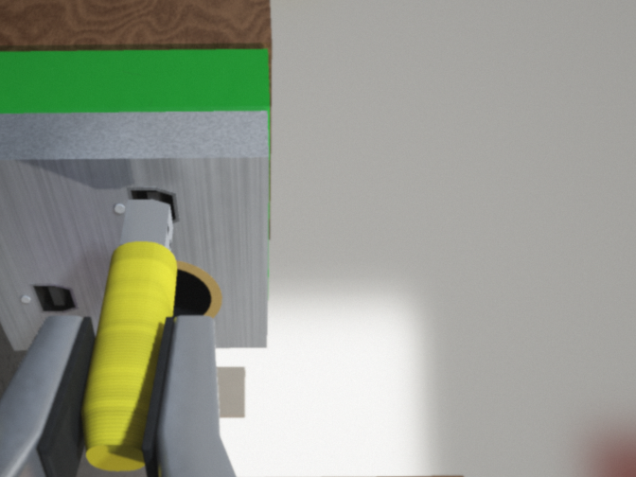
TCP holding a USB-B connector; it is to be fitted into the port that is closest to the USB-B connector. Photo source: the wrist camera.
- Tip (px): [151, 215]
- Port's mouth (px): [154, 207]
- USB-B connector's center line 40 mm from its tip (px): [124, 403]
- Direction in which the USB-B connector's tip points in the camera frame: [-0.01, -0.76, 0.64]
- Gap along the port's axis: 7.8 mm
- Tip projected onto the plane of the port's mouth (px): [155, 189]
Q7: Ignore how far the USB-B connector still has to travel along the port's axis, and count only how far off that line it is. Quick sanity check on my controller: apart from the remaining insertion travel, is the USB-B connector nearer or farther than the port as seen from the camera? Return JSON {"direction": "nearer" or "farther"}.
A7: {"direction": "nearer"}
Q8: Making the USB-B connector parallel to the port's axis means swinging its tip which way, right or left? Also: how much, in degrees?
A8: Right, 0.7 degrees
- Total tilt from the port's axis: 1.1 degrees
